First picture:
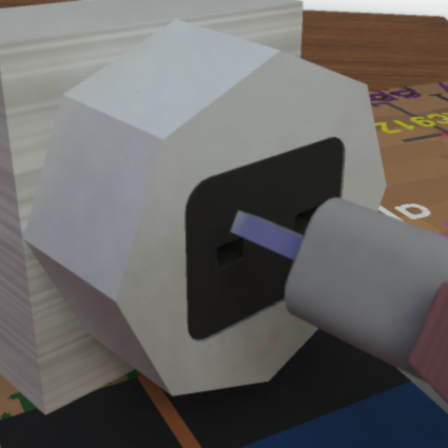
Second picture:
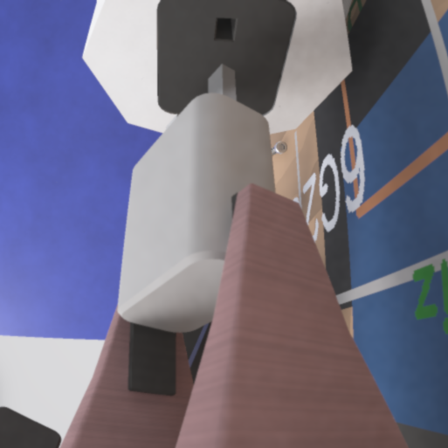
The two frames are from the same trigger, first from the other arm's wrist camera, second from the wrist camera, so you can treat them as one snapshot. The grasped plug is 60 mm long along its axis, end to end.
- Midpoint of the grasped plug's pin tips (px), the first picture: (279, 234)
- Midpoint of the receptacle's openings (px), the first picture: (271, 236)
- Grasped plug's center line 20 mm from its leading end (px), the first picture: (361, 269)
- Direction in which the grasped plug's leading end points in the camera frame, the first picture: [-0.77, -0.31, 0.56]
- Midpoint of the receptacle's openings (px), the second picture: (221, 61)
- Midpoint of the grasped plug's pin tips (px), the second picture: (198, 98)
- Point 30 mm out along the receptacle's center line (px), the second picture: (227, 140)
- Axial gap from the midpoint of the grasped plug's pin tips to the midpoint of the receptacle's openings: 8.8 mm
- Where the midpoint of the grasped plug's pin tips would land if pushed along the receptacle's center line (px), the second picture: (197, 77)
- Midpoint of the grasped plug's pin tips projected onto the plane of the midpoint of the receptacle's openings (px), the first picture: (247, 218)

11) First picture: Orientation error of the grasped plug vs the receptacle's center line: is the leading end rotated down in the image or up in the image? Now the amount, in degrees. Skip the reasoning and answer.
2° down

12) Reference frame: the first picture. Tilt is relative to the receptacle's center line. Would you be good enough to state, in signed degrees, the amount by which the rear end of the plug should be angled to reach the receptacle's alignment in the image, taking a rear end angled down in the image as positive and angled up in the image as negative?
+2°

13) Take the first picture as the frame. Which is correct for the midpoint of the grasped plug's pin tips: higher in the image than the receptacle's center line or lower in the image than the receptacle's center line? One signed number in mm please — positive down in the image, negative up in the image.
-1.0

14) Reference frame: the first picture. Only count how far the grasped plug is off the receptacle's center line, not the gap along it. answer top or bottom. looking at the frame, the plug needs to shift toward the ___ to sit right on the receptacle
bottom

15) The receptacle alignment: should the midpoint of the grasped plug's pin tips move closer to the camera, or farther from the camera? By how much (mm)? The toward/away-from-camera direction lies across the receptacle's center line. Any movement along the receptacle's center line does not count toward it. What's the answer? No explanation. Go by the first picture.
9.2 mm farther

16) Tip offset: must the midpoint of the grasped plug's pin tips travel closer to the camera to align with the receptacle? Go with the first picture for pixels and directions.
No

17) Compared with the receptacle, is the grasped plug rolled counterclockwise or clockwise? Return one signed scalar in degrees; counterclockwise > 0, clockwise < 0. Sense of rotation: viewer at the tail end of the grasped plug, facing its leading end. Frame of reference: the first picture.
-30

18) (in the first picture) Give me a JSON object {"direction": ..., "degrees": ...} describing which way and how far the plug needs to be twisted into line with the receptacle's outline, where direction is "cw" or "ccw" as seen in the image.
{"direction": "ccw", "degrees": 30}

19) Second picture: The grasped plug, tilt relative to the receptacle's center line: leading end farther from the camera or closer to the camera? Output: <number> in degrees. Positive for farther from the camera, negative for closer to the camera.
+2

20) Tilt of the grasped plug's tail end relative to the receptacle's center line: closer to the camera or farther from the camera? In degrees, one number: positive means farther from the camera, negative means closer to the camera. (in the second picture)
-2
